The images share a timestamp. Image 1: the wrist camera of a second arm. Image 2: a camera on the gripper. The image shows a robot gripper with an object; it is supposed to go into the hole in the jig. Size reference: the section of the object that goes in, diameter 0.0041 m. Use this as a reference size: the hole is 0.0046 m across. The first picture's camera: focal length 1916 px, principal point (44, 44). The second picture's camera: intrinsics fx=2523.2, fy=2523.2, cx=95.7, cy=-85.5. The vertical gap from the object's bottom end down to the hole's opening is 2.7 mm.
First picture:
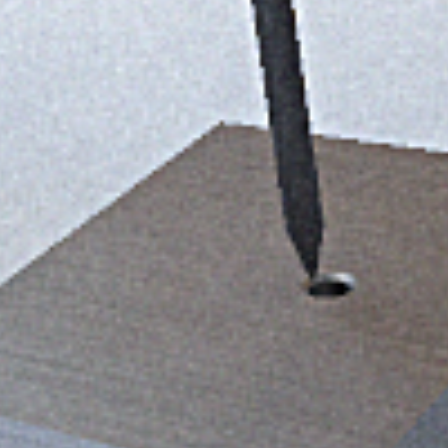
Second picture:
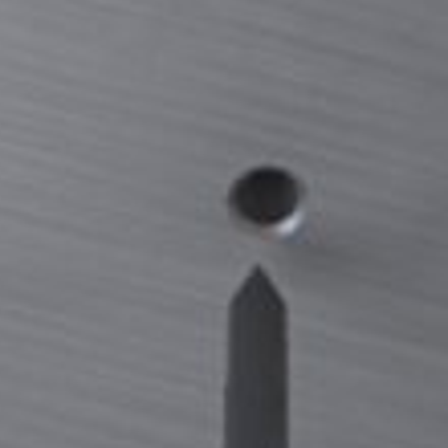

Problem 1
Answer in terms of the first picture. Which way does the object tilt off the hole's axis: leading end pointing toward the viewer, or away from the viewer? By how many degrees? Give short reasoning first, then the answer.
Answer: If it were straight, the object would be seen about 63° from end-on
It's seen about 64° from end-on
Its back end leans 64 - 63 = 1° away from the viewer, so its leading end points toward the viewer
=> 1° toward
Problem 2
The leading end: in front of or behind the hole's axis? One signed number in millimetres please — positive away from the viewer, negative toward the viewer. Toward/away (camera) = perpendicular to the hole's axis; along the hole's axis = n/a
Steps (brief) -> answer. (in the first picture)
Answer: The first picture: leading end at (312, 279), hole at (329, 284)
The second picture: leading end at (257, 268), hole at (267, 201)
Let g be the gap along the axis, d the offset away from the first picture's camera, and s the offset to the right in the first picture
s ≈ -1.7 mm
In the first picture it looks 0.7 mm out along the axis: 0.89 g + 0.46 d = 0.7
In the second picture it looks 4.7 mm out along the axis: 0.47 g - 0.87 d - 0.14 s = 4.7
Solving: g = 2.7 mm, d = -3.7 mm
=> -3.7
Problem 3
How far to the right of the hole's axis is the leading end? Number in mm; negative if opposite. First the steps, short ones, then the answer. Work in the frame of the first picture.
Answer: Leading end at (312, 279), hole at (329, 284)
Gap along the axis ≈ 2.7 mm
Pushed straight in, it lands at (315, 302)
Its miss has a component of 16.1 px to the left
Scale that way ≈ 9.5 px/mm
Offset = 16.1 / 9.5 = 1.7 mm
=> -1.7
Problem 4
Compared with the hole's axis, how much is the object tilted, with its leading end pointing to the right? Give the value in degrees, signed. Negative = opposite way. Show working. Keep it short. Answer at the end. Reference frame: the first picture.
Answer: Leading end at (312, 279)
20 mm back along its center line: (286, 102)
If it were straight, that would be at (293, 103)
The difference has a component of 6.9 px to the left
At about 9.93 px/mm, that's 6.9 / 9.93 = 0.7 mm
Its back end leans asin(0.7 / 20) = 2° that way, so its leading end points to the right
=> 2
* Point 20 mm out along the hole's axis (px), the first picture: (311, 112)
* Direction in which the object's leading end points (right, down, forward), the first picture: [0.17, 0.94, 0.31]
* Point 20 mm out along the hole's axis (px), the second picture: (279, 347)
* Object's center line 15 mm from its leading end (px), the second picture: (256, 378)
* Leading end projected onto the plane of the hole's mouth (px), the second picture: (256, 250)
